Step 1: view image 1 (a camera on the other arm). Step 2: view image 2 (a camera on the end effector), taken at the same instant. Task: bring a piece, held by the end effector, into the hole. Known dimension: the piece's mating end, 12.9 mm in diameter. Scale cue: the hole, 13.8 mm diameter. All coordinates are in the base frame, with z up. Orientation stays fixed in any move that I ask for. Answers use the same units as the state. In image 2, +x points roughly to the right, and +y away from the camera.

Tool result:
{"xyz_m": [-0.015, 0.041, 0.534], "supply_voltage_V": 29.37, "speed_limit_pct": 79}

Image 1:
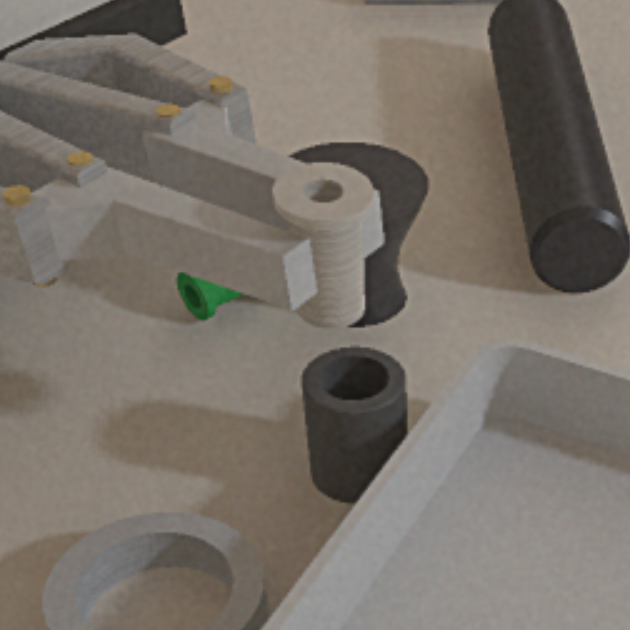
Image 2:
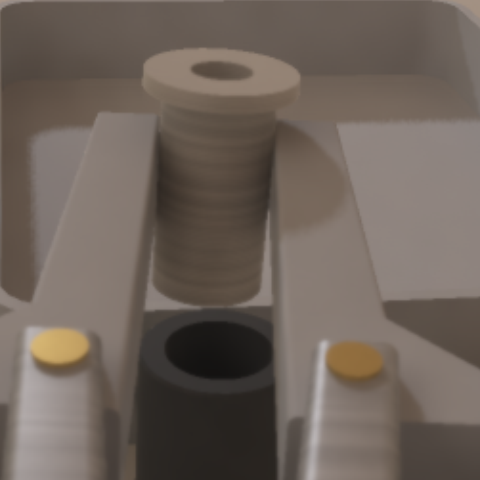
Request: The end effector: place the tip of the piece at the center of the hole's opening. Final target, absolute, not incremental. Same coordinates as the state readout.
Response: [-0.013, 0.047, 0.521]
